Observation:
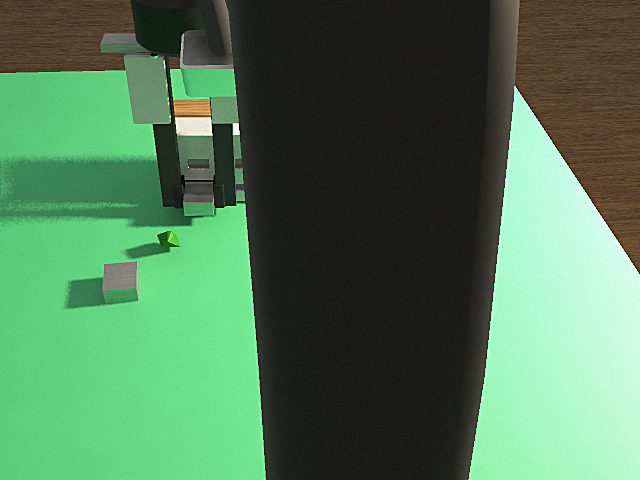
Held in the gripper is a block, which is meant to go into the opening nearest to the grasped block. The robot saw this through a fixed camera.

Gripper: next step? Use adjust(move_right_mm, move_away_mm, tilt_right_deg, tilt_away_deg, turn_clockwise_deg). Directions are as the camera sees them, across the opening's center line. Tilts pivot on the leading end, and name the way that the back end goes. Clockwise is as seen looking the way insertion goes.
adjust(0.0, -0.3, 0, 0, 0)

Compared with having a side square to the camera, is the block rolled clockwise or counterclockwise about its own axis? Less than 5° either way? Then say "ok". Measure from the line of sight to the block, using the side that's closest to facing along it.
Counterclockwise

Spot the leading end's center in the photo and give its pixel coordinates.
[200, 188]

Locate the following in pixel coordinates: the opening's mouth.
[200, 187]

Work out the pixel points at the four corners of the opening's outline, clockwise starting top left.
[185, 181], [215, 180], [216, 194], [186, 195]

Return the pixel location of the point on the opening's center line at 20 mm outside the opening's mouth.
[198, 204]

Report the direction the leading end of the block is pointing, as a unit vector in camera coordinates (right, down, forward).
[-0.06, -0.64, 0.77]

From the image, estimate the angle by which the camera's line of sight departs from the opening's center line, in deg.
36°

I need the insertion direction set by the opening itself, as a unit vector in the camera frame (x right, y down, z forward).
[-0.06, -0.64, 0.76]

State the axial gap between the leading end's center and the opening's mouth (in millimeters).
0.2 mm

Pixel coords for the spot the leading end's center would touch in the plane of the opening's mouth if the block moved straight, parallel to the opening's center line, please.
[200, 188]
